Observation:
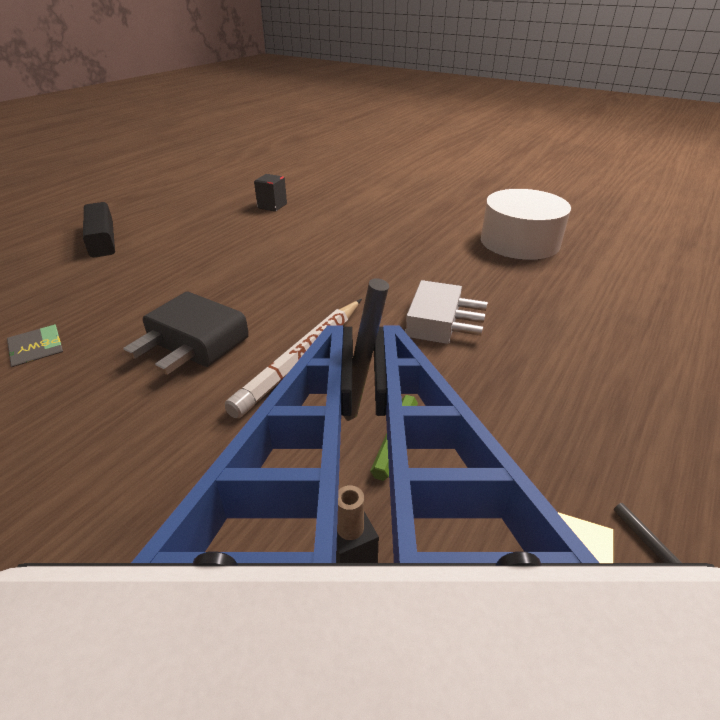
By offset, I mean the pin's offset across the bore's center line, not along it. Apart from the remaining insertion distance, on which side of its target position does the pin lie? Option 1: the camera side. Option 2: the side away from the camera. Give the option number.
2

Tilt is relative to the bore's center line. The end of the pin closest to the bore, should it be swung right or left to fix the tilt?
It should be swung right.

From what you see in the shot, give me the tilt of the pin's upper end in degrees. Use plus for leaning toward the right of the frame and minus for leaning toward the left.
9.3°

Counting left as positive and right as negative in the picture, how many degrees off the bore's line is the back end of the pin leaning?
-9.3°

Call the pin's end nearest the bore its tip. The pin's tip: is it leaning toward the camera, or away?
away

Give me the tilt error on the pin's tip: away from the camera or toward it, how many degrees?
Away from the camera, 4.4°
